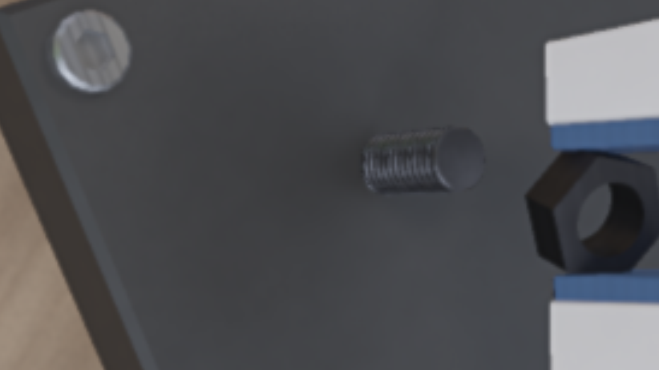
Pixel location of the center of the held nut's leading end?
(578, 204)
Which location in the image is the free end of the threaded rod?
(461, 158)
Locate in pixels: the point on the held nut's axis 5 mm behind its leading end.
(610, 219)
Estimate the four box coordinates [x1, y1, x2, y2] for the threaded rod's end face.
[434, 126, 486, 191]
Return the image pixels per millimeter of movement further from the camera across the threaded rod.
9.0
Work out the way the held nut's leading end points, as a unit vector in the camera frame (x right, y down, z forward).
[-0.45, -0.27, 0.85]
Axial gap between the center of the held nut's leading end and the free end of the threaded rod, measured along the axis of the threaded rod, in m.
0.011 m
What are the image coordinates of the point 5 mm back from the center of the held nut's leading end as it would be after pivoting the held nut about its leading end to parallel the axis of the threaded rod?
(621, 203)
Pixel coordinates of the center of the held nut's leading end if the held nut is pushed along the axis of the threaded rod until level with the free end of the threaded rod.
(495, 206)
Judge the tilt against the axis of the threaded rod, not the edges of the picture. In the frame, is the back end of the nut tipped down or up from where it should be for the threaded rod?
down
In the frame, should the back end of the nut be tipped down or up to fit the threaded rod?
up
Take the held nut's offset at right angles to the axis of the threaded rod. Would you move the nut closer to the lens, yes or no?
Yes
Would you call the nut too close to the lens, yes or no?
No
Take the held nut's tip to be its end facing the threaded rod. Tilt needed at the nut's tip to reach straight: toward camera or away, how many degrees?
Toward, 12.1°
